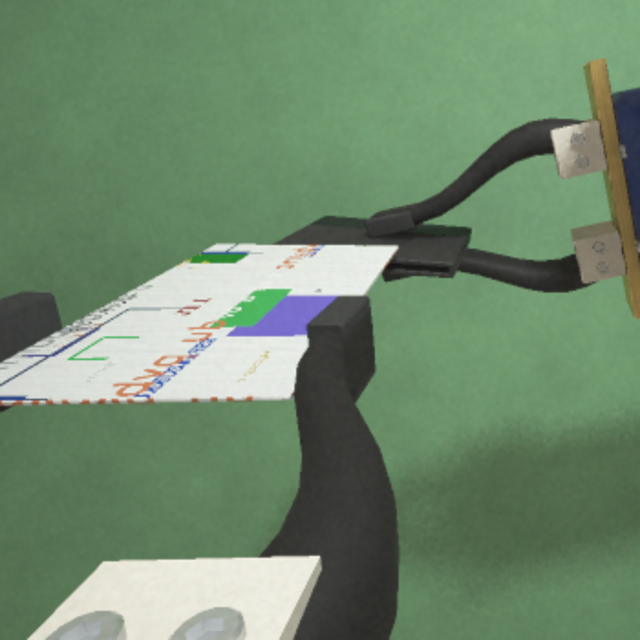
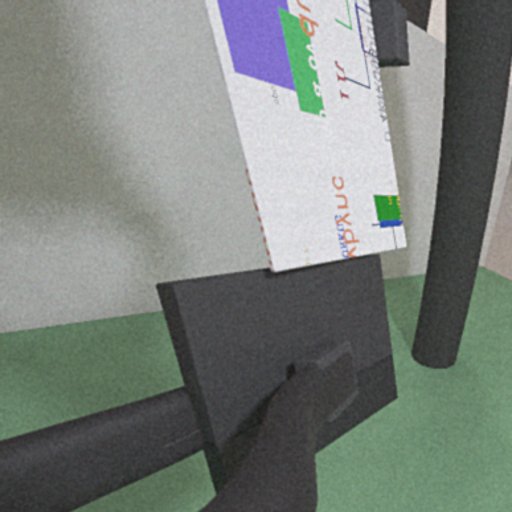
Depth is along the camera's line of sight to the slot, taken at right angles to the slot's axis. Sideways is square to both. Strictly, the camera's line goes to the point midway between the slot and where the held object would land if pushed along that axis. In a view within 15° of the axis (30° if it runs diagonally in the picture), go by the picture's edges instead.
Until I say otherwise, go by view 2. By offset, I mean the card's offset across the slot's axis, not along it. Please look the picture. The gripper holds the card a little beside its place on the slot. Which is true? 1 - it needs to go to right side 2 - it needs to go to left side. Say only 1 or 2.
2
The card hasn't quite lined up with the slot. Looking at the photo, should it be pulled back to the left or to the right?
It should be pulled back to the left.
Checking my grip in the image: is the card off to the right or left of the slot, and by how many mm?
Right, 14.2 mm
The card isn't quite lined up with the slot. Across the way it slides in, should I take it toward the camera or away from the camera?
toward
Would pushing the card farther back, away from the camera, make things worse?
Yes
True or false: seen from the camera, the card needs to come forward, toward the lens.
True
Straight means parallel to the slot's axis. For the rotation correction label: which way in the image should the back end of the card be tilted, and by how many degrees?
Right, 3°
